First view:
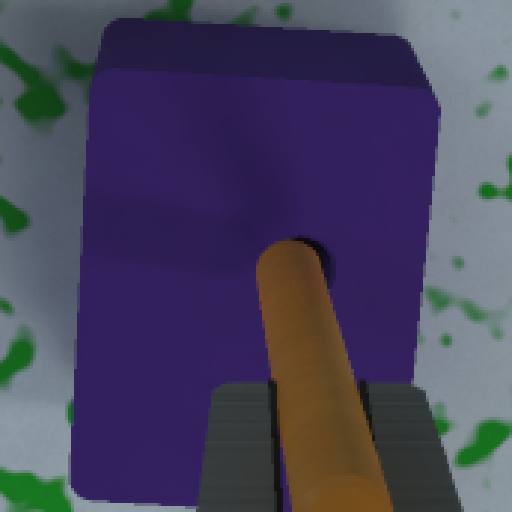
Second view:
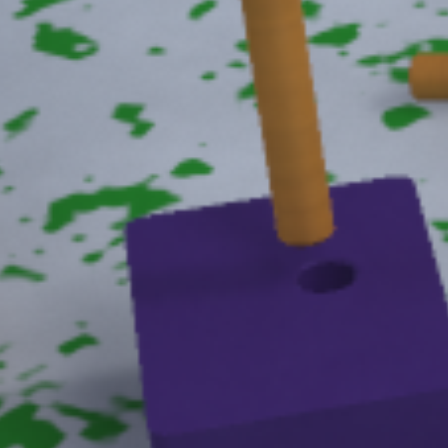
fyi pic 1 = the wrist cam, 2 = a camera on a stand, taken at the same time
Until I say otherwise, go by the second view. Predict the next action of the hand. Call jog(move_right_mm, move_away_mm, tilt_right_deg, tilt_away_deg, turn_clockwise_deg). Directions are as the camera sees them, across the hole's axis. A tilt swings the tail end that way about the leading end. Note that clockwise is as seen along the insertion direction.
jog(1.8, -1.9, 0, -6, 0)
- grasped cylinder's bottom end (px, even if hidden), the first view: [288, 270]
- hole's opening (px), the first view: [299, 270]
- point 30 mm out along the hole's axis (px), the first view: [314, 375]
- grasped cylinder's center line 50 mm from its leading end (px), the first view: [321, 419]
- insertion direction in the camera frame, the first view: [0.00, -0.24, 0.97]
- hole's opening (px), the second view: [325, 274]
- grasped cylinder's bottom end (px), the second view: [306, 237]
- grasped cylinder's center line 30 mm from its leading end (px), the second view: [276, 34]
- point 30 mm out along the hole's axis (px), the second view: [297, 83]
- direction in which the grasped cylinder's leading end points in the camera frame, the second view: [0.10, 0.87, 0.48]
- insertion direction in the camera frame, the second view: [0.09, 0.82, 0.57]
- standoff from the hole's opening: 0.0053 m
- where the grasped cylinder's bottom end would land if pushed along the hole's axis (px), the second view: [311, 269]
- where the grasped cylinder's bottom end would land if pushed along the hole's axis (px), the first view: [286, 254]
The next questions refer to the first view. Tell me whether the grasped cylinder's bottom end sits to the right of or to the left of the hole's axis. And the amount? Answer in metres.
left, 0.0013 m
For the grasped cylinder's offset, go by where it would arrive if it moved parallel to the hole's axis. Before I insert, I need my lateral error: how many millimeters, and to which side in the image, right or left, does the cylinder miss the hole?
1.3 mm, left
